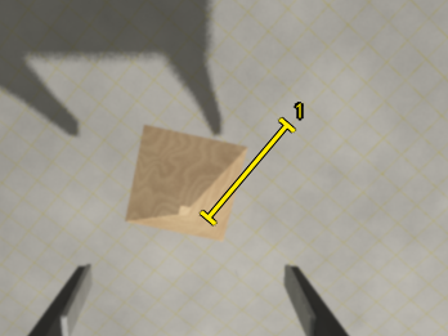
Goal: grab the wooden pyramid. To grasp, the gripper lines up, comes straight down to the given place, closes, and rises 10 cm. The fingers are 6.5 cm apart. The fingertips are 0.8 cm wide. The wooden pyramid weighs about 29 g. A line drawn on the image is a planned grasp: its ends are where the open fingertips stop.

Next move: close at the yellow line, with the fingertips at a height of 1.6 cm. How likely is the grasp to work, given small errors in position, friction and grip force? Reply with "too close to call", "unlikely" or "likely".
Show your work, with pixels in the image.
Open fingertips: [208, 217] and [287, 125]
Way in: a finger hits the wooden pyramid at [201, 225].
Answer: unlikely
